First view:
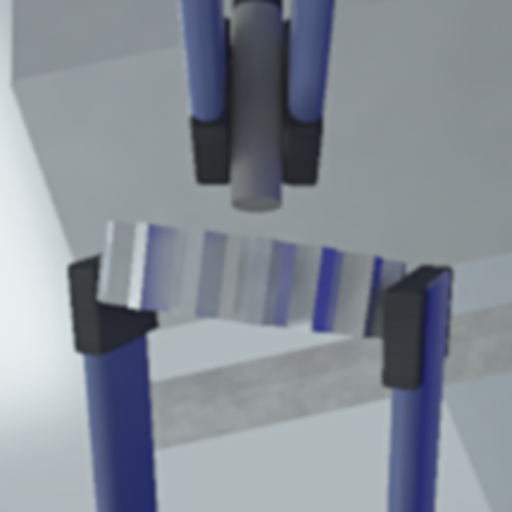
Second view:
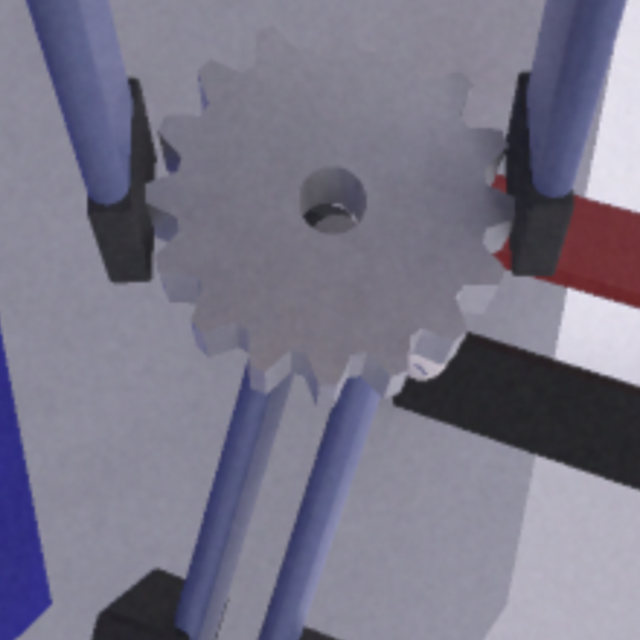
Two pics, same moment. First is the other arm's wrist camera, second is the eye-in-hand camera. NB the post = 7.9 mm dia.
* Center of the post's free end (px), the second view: [336, 244]
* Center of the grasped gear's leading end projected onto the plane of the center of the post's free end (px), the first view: [257, 205]
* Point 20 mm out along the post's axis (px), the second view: [312, 213]
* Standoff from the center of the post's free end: 6.1 mm
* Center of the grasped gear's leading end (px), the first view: [257, 244]
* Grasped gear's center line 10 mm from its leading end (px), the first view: [249, 311]
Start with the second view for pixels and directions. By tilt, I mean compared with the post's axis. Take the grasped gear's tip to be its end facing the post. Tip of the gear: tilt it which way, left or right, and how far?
11° to the right
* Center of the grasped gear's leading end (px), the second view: [328, 234]
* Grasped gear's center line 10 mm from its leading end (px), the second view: [332, 204]
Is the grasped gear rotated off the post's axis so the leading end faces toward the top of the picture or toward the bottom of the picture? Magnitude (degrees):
10 degrees down
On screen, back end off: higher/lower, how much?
Higher, 10°
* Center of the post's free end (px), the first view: [256, 204]
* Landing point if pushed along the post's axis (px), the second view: [335, 243]
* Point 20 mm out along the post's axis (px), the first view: [256, 335]
